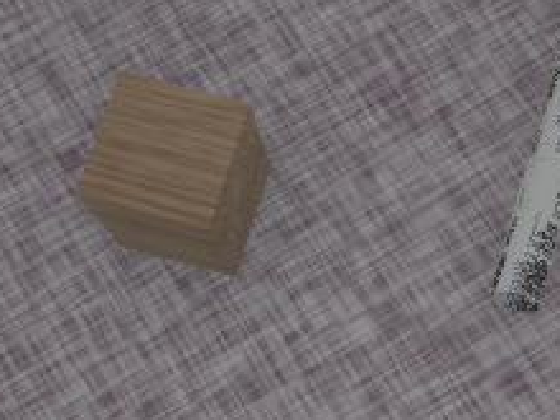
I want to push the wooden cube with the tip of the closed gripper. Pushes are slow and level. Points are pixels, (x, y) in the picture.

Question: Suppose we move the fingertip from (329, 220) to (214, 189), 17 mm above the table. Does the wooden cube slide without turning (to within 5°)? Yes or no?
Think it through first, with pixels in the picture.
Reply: In the picture, it goes mostly left.
The center of mass is at (181, 179). Projected to the push's height, it's at (182, 183).
The push's line passes through the center of mass.
Pushing left, through the center of mass, slides it with almost no turn.
Answer: Yes
